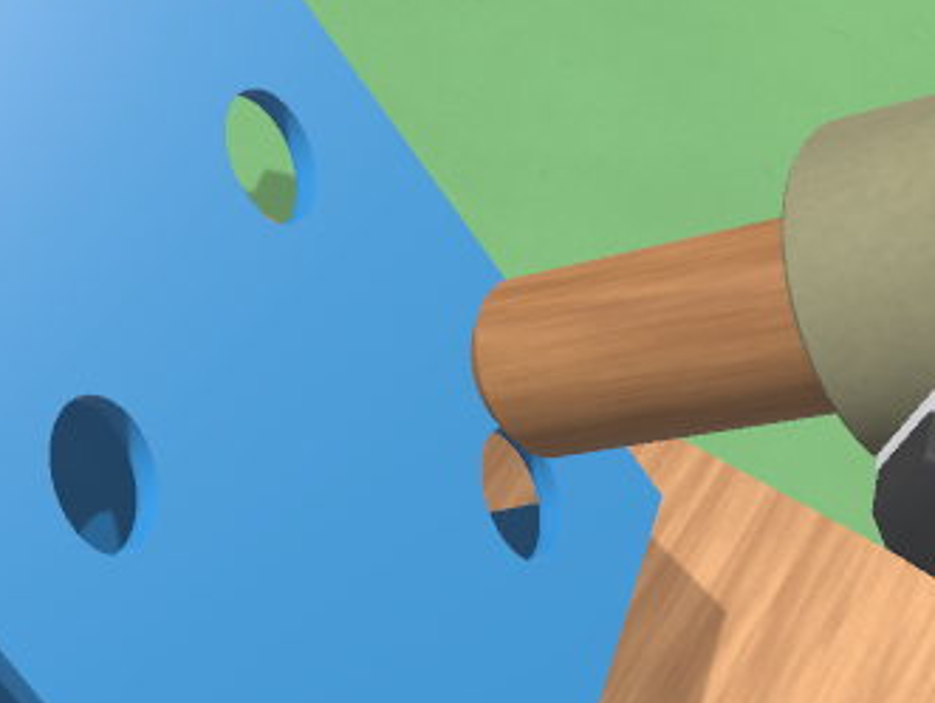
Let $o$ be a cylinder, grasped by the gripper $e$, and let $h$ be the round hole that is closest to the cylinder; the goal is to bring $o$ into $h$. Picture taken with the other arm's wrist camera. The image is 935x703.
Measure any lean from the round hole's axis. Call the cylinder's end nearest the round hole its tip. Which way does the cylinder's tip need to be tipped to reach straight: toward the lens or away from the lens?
Toward the lens, by 4°.

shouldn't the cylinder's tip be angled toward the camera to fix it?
yes

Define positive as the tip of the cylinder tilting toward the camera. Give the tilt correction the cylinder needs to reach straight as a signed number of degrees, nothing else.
4

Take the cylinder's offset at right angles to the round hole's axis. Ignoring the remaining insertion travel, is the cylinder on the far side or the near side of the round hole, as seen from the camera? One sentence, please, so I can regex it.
It is on the far side.

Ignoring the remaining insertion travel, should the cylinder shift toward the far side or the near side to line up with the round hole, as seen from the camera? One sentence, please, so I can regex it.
It should shift toward the near side.

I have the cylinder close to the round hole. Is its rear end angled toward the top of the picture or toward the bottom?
Bottom

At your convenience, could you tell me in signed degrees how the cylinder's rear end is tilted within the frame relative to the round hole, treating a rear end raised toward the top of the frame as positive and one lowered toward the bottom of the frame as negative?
-2°

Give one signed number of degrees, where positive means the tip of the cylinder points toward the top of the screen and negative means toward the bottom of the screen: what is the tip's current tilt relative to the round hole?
2
